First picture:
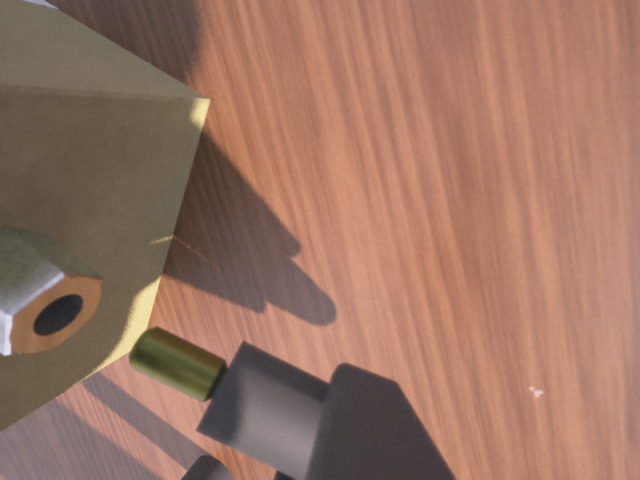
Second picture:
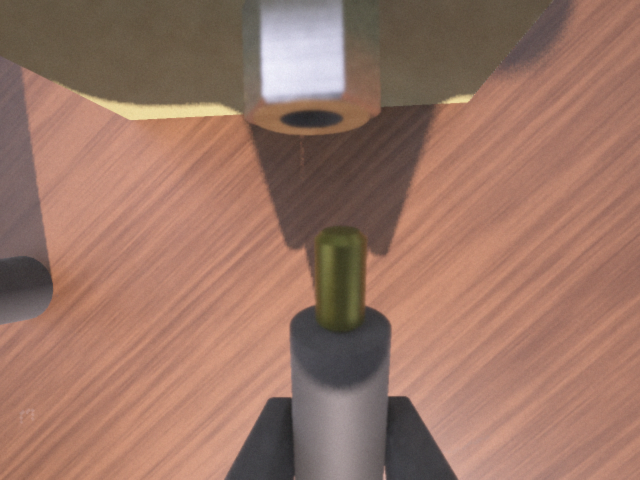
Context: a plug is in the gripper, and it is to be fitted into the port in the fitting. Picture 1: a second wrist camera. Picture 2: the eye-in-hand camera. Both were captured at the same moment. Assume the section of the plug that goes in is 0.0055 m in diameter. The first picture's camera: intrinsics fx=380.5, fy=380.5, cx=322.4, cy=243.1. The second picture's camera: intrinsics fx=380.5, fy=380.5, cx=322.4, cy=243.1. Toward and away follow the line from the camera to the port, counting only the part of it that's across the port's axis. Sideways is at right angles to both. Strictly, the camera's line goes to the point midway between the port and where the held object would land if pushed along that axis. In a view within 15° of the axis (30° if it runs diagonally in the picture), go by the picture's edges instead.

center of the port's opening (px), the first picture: (59, 314)
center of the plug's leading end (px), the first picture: (138, 343)
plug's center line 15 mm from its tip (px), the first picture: (249, 397)
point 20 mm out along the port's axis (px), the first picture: (176, 413)
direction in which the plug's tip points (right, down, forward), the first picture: [-0.89, -0.46, -0.06]
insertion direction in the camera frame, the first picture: [-0.82, -0.53, 0.21]
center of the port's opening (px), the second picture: (311, 119)
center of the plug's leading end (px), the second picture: (340, 230)
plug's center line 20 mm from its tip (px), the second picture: (339, 391)
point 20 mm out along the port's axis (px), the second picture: (316, 321)
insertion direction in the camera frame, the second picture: [-0.02, -1.00, -0.03]
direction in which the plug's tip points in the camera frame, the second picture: [-0.01, -0.95, -0.31]
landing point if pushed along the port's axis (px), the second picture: (338, 123)
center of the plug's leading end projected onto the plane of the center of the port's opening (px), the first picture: (76, 293)
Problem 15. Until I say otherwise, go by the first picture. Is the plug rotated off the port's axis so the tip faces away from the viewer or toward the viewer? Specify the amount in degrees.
11° toward
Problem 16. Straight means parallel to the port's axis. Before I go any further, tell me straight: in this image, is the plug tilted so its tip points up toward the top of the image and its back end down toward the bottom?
No
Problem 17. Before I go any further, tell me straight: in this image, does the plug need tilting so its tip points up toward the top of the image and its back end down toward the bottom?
Yes
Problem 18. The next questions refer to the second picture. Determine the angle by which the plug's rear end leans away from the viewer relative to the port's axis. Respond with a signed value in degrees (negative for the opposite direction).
16
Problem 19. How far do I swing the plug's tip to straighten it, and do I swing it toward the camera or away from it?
16°, away from the camera
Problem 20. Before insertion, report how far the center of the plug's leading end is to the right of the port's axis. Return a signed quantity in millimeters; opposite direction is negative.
2.7
